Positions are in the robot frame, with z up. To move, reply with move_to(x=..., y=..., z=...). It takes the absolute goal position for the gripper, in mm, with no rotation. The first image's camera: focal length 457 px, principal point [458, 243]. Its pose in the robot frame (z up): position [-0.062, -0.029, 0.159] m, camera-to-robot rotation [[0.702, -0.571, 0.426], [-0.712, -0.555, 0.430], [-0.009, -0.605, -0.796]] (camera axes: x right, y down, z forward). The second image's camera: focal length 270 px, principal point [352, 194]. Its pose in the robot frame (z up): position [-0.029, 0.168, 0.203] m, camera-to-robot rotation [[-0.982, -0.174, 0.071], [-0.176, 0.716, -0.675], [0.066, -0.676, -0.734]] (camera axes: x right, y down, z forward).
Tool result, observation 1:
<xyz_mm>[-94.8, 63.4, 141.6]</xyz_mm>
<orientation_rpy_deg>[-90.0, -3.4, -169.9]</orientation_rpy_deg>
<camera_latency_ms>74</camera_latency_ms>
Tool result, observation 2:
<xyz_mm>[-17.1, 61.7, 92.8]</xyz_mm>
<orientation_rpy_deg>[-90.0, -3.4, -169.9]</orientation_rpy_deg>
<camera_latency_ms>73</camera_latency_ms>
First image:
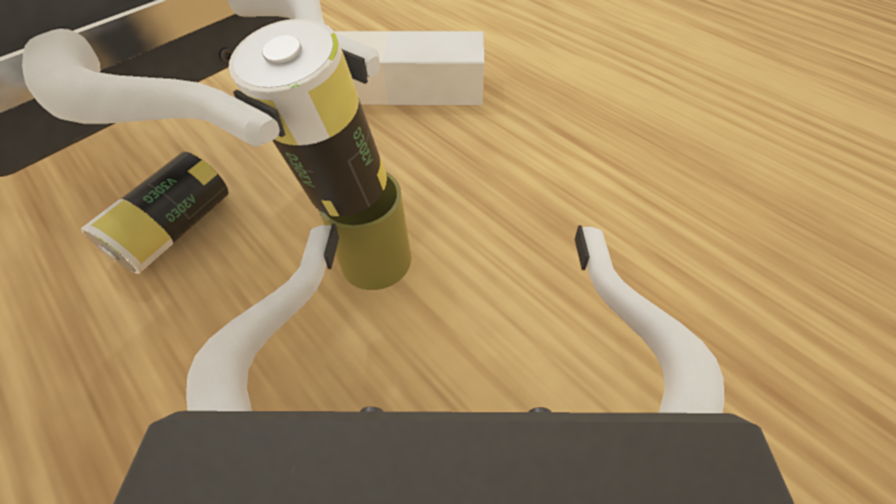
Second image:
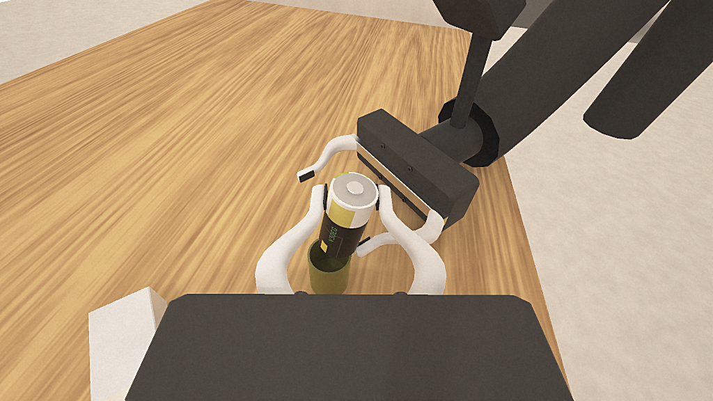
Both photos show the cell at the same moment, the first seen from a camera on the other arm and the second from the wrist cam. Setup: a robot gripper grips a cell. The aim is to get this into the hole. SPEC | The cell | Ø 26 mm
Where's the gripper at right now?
[-17.1, 61.7, 92.8]

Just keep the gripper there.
move_to(x=-17.1, y=61.7, z=92.8)
